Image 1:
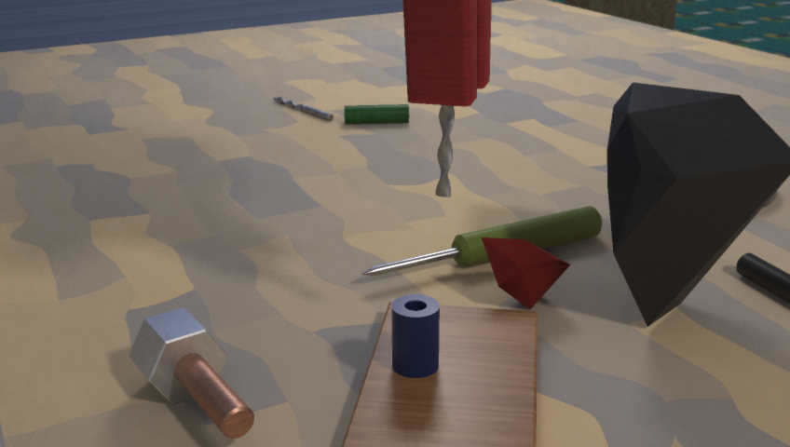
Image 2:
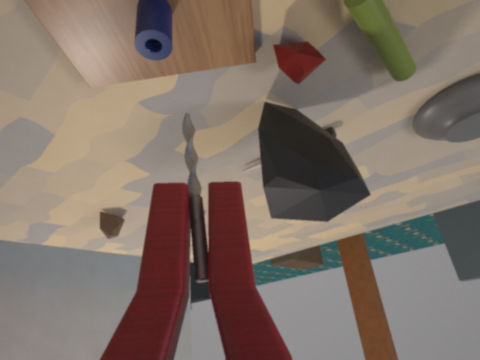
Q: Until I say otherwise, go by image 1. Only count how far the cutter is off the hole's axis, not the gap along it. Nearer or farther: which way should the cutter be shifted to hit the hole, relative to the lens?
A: Nearer
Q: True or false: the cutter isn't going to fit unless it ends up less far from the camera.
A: True
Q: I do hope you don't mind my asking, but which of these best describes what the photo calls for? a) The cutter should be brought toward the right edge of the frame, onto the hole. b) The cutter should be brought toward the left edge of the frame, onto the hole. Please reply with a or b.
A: b
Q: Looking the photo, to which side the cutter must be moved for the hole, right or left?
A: Left
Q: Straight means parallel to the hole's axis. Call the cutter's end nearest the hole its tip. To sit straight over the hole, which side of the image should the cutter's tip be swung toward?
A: Right
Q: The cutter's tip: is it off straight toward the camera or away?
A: Toward, by 3°.
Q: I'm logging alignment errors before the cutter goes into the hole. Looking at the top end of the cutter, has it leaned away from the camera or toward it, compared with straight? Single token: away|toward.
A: away
